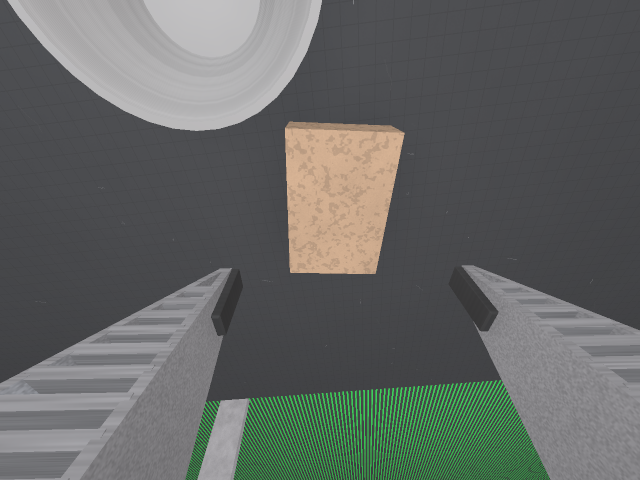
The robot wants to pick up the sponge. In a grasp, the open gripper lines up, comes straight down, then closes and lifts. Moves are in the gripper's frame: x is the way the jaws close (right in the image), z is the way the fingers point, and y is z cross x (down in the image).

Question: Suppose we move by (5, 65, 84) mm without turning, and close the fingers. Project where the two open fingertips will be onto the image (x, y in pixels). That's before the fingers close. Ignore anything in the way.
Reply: (290, 268) and (381, 267)

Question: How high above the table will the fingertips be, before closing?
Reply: 11 mm

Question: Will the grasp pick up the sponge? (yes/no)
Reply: no

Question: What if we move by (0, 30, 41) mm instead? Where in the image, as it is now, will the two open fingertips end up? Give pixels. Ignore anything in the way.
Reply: (270, 270) and (399, 268)

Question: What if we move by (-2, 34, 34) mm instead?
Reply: (264, 283) and (396, 282)

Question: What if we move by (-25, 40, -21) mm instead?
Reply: (174, 408) and (375, 404)

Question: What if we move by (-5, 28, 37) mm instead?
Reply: (258, 270) and (391, 269)

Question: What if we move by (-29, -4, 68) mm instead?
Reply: (218, 191) and (343, 190)

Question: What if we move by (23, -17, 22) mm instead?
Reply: (312, 201) and (498, 200)

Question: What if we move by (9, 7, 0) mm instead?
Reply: (272, 293) and (471, 290)
